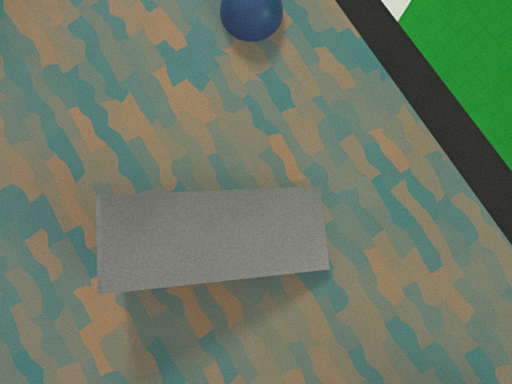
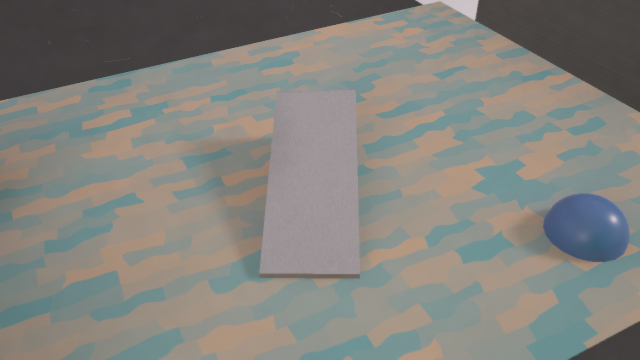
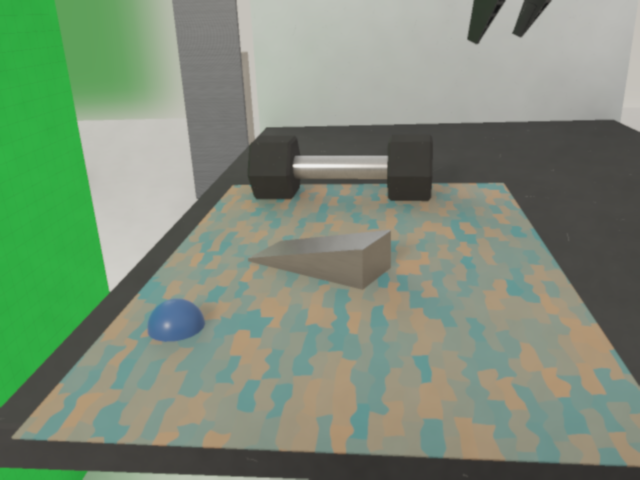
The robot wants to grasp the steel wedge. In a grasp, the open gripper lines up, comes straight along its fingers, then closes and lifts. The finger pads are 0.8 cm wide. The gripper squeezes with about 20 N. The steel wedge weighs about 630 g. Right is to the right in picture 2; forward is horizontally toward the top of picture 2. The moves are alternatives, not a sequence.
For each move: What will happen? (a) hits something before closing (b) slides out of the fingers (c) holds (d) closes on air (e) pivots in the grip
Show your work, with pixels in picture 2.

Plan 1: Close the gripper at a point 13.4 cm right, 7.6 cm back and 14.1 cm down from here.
Open fingertips: (247, 141) and (404, 147)
Their height above the table: 2.1 cm
Way in: clear.
The fingers overlap it by 0.5 cm from their tips.
Width at the pads: 4.3 cm
Once gripped, the pads press on it head-on.
Weight: about 630 g
Center of mass: (314, 162)
The pads can hold that.
Answer: c

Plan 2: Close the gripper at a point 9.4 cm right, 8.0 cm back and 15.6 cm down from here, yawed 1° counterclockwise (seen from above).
Open fingertips: (173, 170) and (326, 176)
Their height above the table: 0.6 cm
Way in: a finger hits the steel wedge at (329, 135).
Answer: a

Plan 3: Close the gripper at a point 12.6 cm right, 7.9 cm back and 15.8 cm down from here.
Open fingertips: (236, 169) and (389, 177)
Their height above the table: 0.4 cm
Way in: clear.
The fingers overlap it by 2.5 cm from their tips.
Width at the pads: 4.4 cm
Once gripped, the pads press on it about 5° from head-on.
Weight: about 630 g
Center of mass: (314, 162)
The pads can hold that.
Answer: c
